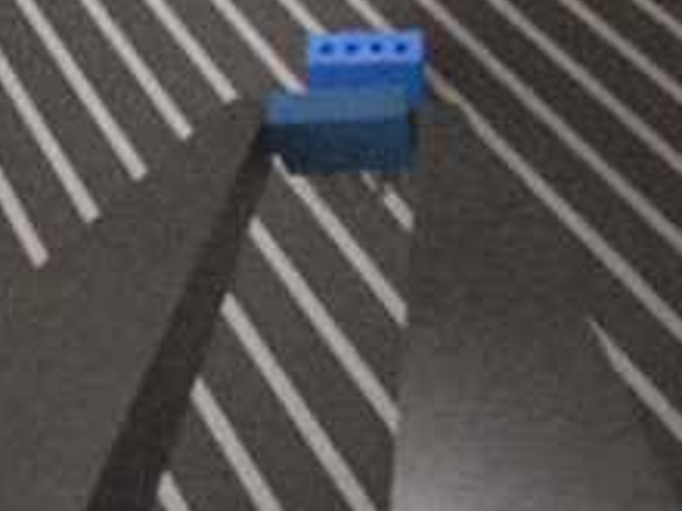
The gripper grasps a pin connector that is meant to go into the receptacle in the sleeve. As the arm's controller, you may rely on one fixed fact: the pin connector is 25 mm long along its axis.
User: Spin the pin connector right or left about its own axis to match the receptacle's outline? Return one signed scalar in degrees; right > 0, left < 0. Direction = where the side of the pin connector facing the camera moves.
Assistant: 0
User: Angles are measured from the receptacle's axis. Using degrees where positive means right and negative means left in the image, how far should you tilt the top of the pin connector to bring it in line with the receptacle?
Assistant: 5°
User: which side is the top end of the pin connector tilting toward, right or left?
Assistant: left
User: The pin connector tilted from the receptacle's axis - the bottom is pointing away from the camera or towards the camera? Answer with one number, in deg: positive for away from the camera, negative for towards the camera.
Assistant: -1
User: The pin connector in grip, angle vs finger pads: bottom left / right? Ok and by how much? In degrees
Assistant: right, 9°
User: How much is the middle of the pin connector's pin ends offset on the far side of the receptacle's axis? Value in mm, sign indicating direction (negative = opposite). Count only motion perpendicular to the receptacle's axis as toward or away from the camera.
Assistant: -41.6
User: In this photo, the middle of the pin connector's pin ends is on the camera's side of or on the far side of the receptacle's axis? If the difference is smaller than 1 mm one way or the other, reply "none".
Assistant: camera's side
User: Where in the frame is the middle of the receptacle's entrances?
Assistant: (363, 47)
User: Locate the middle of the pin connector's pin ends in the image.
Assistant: (366, 193)
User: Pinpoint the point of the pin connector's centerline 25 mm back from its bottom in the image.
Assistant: (334, 104)
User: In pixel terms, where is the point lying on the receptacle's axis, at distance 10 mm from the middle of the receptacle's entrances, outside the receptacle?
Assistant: (358, 14)
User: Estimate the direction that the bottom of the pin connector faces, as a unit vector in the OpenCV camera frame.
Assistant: [0.16, 0.59, 0.79]
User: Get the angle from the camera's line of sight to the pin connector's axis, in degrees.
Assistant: 34°
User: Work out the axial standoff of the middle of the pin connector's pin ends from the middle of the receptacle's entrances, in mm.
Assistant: 10.6 mm
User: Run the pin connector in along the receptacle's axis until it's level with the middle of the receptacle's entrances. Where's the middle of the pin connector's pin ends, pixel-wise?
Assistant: (373, 225)
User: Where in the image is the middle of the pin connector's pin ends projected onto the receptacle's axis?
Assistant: (357, 11)
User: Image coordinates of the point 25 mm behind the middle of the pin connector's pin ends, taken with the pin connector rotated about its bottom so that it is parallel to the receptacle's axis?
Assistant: (348, 104)
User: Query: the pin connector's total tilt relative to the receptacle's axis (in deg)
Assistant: 5°
